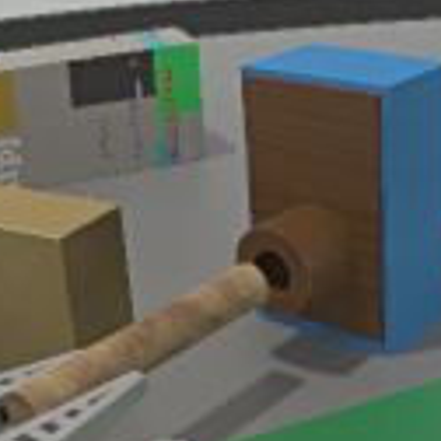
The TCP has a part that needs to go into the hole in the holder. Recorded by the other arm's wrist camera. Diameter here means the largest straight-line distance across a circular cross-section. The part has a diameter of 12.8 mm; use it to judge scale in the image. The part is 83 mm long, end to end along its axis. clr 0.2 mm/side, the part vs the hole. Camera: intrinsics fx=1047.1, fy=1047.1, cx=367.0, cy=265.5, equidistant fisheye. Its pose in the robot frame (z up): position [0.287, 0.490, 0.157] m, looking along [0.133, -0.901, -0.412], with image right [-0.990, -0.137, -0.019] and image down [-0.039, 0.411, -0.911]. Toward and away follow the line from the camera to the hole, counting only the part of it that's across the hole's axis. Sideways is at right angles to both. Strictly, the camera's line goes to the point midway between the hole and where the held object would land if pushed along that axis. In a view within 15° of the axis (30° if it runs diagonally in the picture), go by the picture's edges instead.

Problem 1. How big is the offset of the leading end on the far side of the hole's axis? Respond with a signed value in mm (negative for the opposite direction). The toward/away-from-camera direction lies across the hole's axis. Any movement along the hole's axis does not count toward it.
0.0
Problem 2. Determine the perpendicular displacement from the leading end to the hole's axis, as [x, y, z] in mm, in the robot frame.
[0.0, 0.0, 0.0]
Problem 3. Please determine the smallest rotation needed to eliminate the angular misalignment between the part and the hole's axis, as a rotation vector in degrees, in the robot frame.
[0, 0, 0]
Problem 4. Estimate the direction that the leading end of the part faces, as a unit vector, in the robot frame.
[-0.44, -0.90, 0.00]
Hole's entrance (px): (271, 273)
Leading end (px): (250, 285)
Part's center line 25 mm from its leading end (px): (190, 319)
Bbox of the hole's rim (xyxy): [254, 251, 289, 294]
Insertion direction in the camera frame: [0.56, -0.35, 0.75]
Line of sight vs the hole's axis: 46.1 deg
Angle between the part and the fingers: 0.1 deg
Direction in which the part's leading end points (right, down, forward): [0.56, -0.35, 0.75]
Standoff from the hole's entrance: 9.3 mm
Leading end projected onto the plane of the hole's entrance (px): (271, 273)
